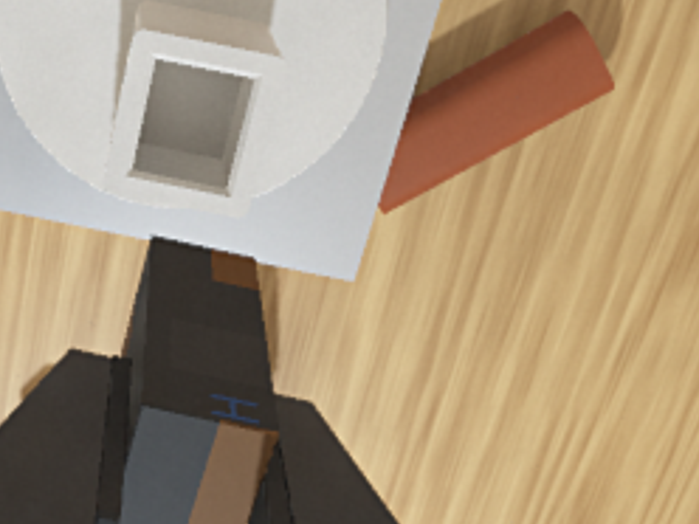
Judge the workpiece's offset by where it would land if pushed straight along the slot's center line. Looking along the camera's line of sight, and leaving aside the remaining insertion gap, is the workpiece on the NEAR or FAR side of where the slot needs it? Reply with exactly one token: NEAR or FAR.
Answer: NEAR
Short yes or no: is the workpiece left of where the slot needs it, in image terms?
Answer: Yes
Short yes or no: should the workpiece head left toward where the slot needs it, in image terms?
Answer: No
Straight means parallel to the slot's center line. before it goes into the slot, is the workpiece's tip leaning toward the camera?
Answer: yes
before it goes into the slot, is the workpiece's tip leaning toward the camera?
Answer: yes
